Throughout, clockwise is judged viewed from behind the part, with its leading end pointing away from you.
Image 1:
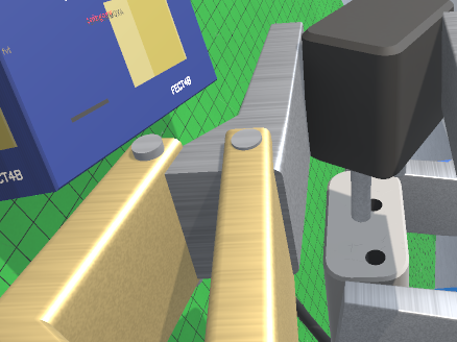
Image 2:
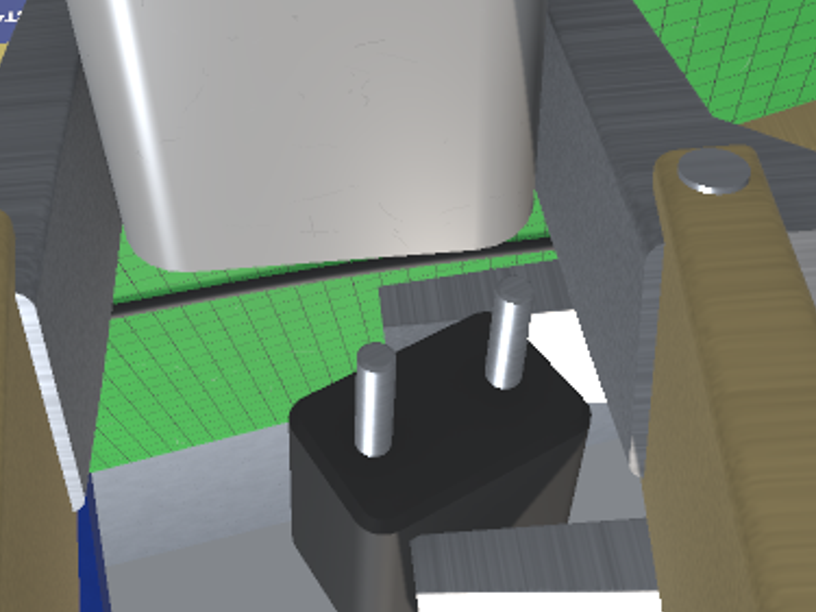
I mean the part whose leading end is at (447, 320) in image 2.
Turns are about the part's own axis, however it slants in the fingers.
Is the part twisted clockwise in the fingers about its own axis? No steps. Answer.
yes
